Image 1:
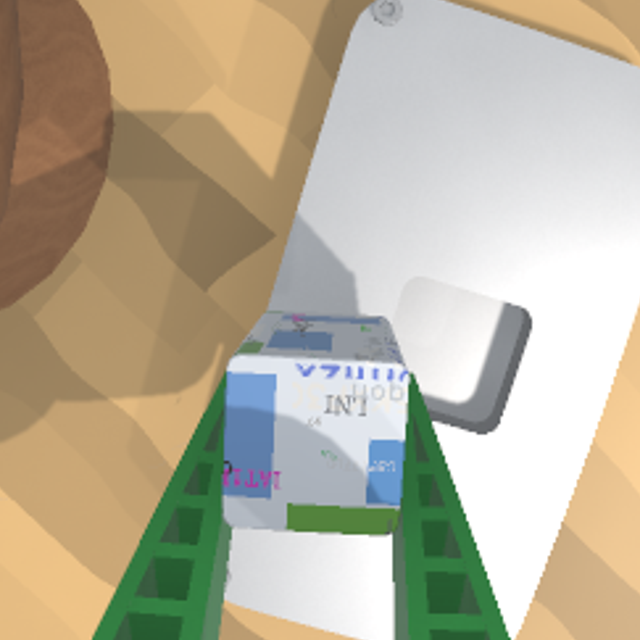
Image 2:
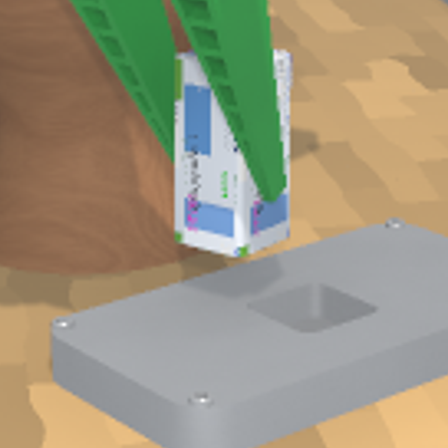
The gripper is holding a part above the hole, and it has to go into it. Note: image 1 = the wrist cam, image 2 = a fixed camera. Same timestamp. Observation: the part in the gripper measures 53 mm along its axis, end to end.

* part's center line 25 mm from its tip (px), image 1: (319, 404)
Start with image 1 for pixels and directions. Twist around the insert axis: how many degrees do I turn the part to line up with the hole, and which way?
14°, clockwise
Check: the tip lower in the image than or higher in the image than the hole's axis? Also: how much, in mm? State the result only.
1.1 mm lower
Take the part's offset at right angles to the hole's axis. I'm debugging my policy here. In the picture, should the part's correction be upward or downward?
Upward
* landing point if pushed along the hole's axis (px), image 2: (232, 289)
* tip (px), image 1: (323, 377)
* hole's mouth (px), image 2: (312, 307)
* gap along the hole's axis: 14.9 mm
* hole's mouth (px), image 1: (452, 356)
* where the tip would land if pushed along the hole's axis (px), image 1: (324, 362)
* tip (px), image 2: (232, 238)
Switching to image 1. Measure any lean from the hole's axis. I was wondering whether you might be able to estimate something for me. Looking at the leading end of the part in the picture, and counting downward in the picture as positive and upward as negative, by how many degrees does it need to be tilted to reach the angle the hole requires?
-2°
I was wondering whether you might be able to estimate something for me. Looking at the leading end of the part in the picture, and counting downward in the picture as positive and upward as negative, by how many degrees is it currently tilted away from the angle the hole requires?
+2°
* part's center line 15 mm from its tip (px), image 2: (232, 187)
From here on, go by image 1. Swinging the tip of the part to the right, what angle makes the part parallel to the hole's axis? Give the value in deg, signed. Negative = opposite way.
0
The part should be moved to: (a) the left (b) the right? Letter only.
b
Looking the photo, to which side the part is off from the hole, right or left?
Left
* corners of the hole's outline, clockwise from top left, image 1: (408, 271), (537, 311), (494, 438), (366, 401)
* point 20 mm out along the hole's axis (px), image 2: (312, 238)
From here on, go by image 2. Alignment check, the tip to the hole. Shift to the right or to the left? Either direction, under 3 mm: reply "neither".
right
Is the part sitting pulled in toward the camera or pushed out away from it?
Pushed out away from the camera, 13.4 mm.
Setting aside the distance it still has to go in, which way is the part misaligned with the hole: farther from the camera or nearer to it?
Farther
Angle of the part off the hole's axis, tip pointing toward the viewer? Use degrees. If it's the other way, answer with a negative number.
2
